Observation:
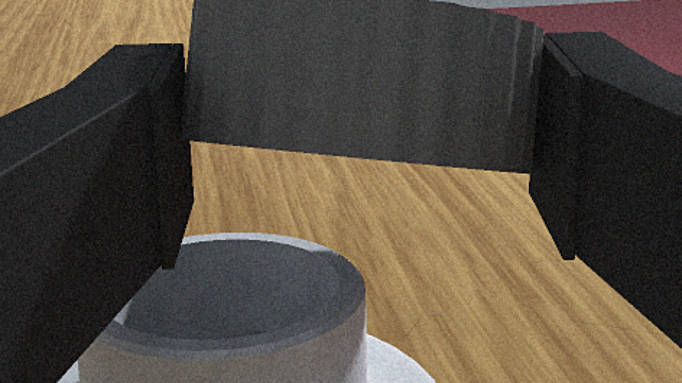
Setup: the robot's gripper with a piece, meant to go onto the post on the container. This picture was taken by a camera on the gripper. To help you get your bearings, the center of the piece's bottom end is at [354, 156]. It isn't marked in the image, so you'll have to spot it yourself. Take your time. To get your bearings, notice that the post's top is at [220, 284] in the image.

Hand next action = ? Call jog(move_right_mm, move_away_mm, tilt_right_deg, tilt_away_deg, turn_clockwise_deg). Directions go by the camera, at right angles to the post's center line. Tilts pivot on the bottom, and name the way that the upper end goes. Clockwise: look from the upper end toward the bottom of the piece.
jog(-16.7, 0.0, -8, -17, 0)
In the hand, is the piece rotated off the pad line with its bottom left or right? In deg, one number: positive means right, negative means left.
-7
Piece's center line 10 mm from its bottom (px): [362, 72]
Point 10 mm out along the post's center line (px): [216, 206]
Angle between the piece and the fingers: 109°
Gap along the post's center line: 16 mm
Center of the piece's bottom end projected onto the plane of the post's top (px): [356, 278]
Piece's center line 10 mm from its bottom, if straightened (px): [352, 74]
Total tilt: 18°
